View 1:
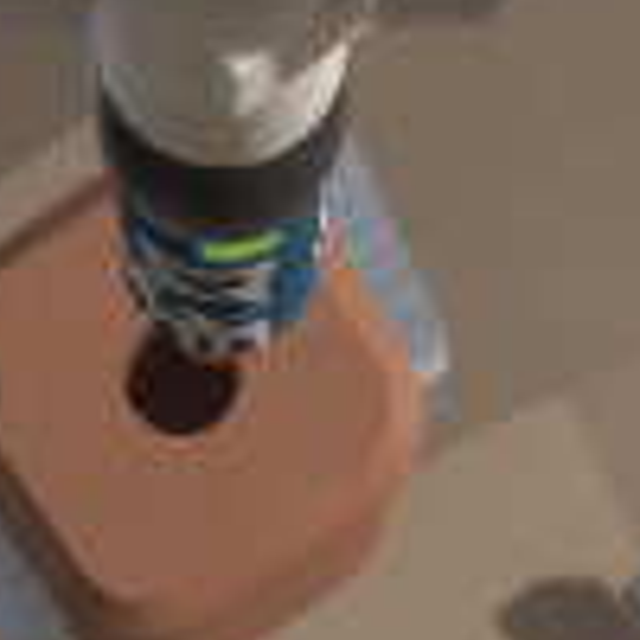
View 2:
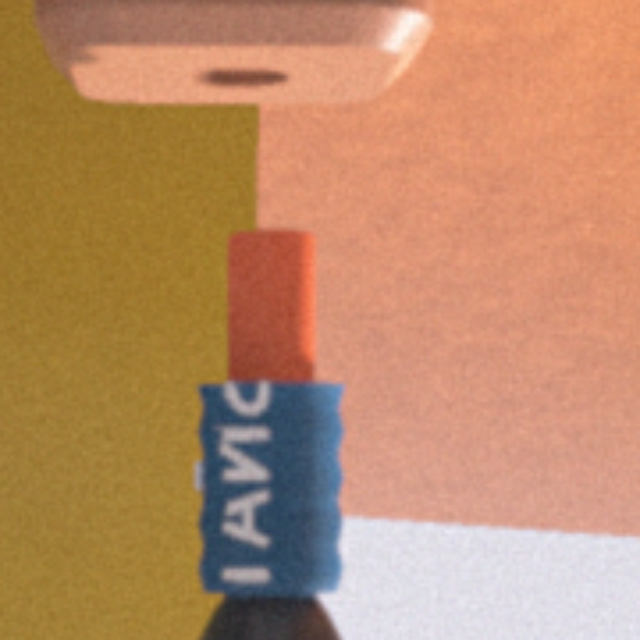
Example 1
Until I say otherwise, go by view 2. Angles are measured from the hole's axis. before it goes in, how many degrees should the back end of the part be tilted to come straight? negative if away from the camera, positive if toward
-2°
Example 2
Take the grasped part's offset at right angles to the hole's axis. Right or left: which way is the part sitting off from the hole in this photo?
right
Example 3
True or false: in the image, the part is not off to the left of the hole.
True
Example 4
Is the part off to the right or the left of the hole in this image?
The right
